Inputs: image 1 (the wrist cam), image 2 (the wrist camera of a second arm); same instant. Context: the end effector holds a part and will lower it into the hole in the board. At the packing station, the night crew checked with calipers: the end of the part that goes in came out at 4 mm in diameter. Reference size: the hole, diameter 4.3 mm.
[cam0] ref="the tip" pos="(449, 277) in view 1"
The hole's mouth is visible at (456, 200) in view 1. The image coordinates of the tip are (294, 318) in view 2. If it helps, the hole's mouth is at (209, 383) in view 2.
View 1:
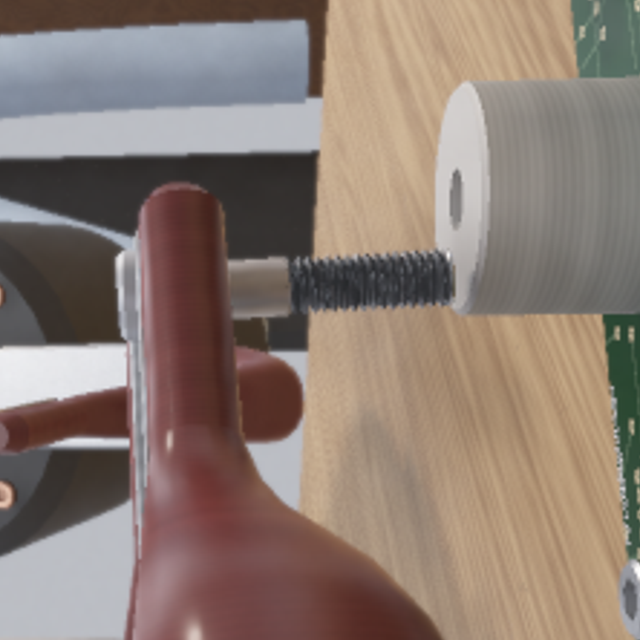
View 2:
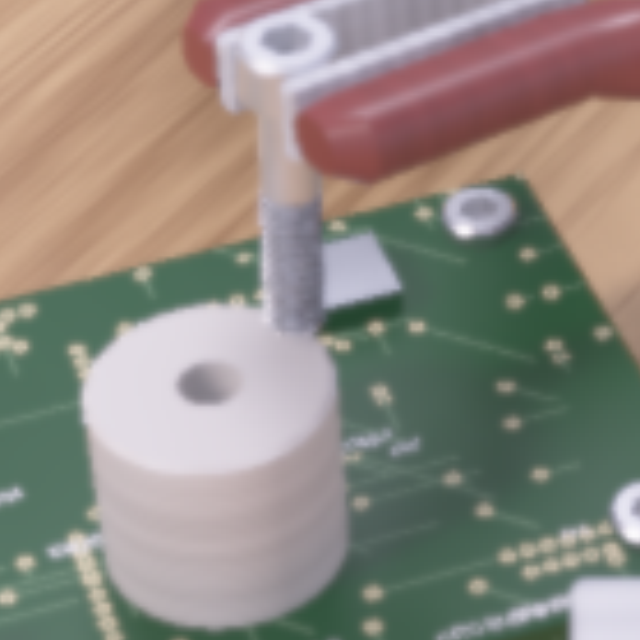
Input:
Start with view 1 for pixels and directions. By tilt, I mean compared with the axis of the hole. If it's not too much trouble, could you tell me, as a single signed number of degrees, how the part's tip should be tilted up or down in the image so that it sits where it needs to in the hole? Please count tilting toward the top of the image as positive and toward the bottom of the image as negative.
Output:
-3°
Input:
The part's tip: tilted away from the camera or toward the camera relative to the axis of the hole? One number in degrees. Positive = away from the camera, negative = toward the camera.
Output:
+1
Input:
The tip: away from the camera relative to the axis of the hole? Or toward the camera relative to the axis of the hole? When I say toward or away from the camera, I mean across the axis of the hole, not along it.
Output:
toward
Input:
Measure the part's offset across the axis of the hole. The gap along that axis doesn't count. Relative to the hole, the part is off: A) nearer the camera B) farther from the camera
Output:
A
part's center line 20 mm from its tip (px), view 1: (148, 294)
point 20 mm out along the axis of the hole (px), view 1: (167, 205)
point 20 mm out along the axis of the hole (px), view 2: (182, 132)
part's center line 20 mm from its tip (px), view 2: (287, 65)
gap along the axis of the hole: 1.3 mm
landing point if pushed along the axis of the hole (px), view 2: (296, 334)
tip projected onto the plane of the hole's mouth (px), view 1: (470, 276)
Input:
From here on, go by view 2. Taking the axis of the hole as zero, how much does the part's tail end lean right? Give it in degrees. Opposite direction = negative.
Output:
+3
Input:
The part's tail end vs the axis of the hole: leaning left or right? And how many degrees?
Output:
right, 3°
